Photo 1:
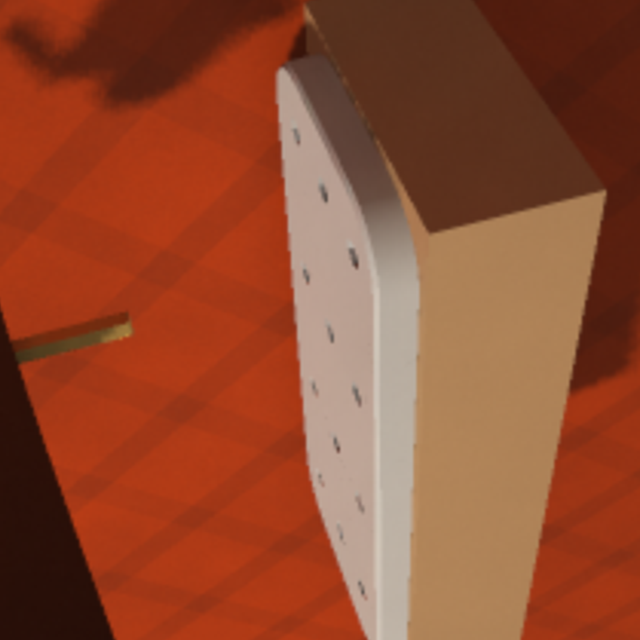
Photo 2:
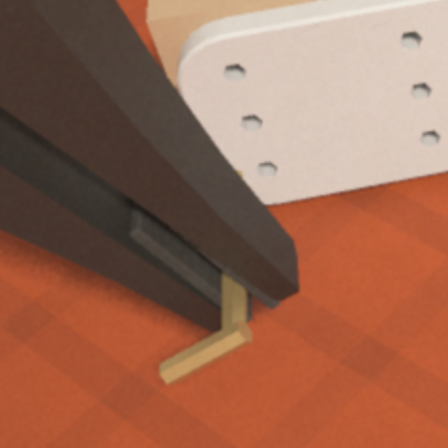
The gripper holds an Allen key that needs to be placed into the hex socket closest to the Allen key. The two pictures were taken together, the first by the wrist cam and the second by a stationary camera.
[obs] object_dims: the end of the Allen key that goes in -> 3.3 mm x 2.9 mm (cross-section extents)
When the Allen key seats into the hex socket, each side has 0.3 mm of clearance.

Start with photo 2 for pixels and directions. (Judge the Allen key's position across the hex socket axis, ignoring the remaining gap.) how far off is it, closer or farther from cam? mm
closer, 2 mm

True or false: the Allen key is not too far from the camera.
True

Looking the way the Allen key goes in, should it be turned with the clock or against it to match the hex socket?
With it
